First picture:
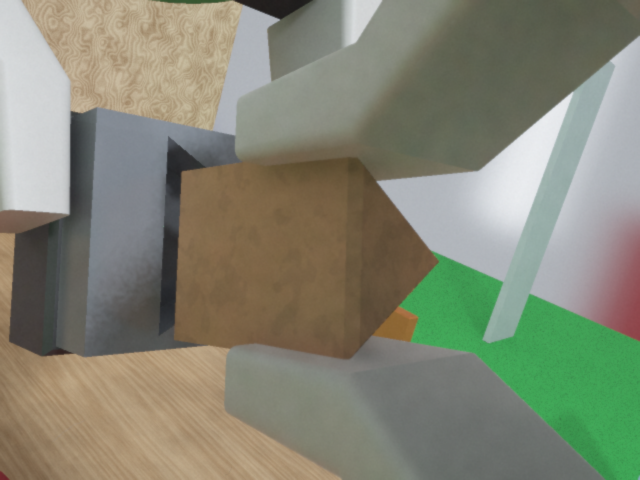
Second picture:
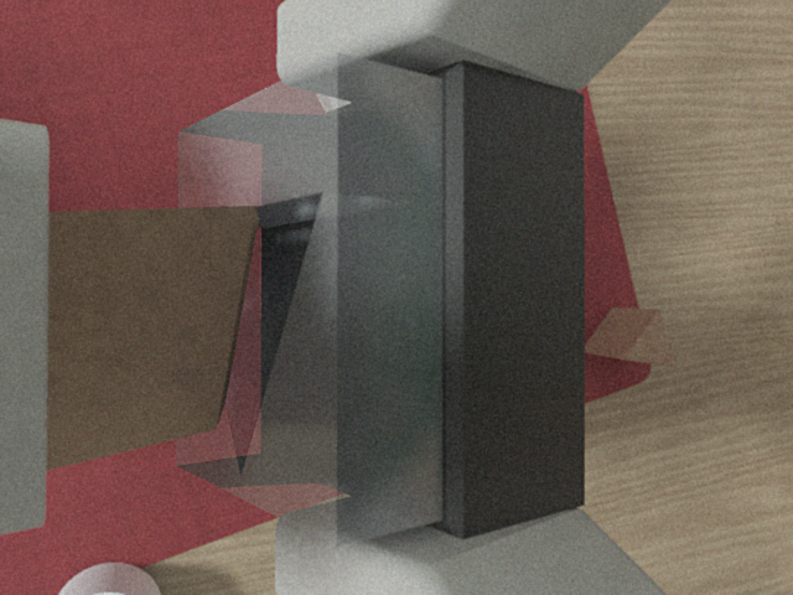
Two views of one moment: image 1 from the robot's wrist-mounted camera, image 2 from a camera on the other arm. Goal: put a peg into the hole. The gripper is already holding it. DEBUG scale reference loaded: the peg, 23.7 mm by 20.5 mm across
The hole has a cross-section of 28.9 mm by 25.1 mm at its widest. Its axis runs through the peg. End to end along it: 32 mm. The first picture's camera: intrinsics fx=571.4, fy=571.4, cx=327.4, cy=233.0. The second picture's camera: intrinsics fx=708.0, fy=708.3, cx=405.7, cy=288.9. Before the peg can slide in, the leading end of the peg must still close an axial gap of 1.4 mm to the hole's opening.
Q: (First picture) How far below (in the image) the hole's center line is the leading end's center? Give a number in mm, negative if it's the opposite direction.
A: +3
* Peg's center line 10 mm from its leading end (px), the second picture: (107, 298)
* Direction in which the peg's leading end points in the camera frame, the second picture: [0.76, -0.10, 0.64]
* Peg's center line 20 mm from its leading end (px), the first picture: (310, 257)
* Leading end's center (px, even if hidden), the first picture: (211, 256)
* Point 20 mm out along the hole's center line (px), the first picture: (297, 238)
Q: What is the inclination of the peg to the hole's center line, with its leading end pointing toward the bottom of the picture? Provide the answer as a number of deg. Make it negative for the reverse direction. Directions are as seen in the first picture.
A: +1
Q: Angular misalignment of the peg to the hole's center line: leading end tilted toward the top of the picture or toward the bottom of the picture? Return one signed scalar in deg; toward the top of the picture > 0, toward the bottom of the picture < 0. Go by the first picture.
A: -1
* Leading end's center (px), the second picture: (214, 286)
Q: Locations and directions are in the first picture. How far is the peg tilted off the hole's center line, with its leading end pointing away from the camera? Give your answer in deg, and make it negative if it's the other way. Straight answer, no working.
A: -6
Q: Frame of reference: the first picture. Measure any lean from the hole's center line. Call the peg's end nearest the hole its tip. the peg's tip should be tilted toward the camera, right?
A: no
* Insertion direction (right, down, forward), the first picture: [-0.69, 0.00, 0.72]
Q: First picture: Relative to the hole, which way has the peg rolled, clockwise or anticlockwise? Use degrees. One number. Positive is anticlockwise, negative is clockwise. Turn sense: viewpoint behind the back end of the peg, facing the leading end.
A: -1
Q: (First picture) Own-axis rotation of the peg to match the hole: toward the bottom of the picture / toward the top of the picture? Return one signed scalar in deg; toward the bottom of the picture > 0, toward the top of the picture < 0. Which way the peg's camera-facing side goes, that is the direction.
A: +1
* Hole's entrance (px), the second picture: (241, 298)
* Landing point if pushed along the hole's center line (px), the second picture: (228, 287)
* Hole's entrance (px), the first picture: (213, 237)
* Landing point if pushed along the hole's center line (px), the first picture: (206, 256)
